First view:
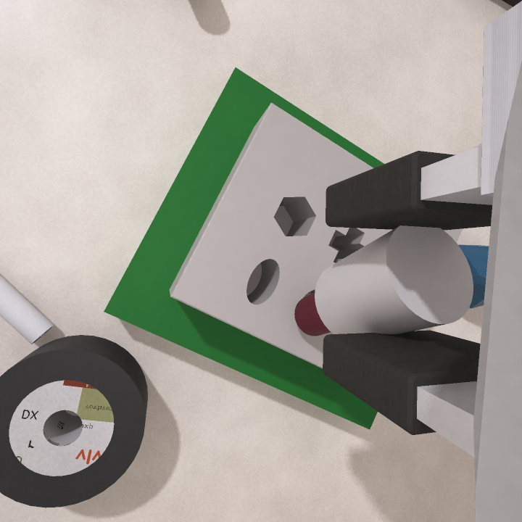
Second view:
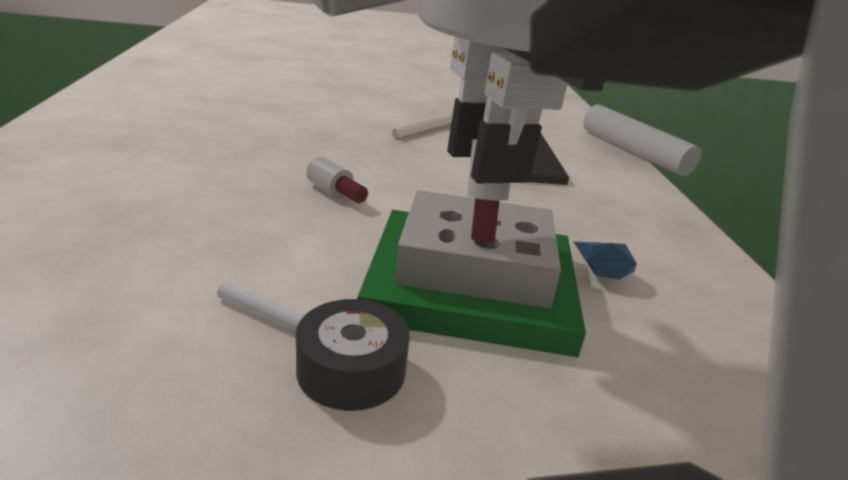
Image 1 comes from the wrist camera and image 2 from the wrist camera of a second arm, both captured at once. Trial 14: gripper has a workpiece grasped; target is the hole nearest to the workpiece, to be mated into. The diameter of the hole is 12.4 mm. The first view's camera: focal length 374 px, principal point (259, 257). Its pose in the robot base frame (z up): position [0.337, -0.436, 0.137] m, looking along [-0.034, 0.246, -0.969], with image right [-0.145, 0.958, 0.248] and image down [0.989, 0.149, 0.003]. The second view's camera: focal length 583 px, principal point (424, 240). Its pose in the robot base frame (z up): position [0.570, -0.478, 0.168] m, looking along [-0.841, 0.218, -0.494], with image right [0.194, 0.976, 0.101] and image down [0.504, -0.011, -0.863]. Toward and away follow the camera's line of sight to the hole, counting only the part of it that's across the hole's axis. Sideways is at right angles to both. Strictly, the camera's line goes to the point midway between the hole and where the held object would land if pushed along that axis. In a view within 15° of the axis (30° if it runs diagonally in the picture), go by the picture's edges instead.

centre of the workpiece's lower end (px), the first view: (311, 316)
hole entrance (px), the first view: (319, 310)
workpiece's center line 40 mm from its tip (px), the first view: (410, 278)
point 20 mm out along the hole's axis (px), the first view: (353, 322)
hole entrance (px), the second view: (487, 241)
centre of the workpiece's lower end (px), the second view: (482, 240)
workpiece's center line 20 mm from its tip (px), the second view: (487, 197)
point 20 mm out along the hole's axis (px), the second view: (494, 203)
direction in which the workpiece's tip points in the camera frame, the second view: [-0.09, 0.98, 0.17]
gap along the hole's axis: 2.0 mm
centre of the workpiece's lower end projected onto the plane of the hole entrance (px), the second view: (482, 243)
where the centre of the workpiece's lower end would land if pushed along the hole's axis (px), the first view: (309, 315)
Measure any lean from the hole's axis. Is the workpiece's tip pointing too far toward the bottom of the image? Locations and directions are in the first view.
Yes
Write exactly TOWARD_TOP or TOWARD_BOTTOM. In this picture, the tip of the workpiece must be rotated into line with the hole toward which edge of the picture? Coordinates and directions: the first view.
TOWARD_TOP
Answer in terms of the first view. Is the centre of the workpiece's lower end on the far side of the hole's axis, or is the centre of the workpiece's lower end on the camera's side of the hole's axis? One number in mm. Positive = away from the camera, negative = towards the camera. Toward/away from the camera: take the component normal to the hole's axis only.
-2.6
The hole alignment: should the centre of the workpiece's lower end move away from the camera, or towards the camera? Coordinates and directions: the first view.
away
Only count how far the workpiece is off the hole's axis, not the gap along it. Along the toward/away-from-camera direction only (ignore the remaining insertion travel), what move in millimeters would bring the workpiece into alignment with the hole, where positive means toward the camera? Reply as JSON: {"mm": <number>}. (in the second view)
{"mm": -2.7}
